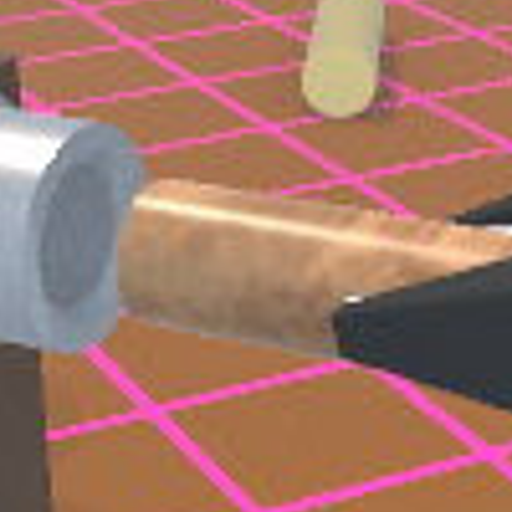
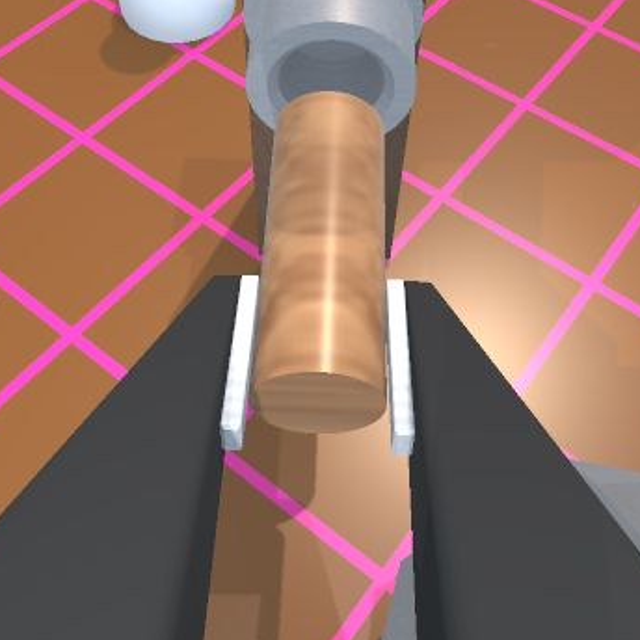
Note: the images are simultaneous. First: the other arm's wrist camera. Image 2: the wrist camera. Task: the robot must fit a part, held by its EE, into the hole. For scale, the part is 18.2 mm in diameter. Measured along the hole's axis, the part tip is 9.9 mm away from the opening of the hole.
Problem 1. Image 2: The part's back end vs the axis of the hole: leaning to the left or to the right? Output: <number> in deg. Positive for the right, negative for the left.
-0.4
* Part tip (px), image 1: (155, 250)
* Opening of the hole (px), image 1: (88, 238)
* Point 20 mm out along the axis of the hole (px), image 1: (226, 262)
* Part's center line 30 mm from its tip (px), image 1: (374, 289)
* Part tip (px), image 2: (329, 131)
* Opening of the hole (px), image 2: (330, 89)
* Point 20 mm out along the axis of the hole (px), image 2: (328, 176)
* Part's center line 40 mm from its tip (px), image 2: (320, 341)
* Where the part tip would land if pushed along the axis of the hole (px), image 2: (330, 89)
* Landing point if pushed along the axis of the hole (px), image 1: (88, 239)

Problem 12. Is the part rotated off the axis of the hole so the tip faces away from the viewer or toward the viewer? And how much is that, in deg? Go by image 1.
Away, 0.3°
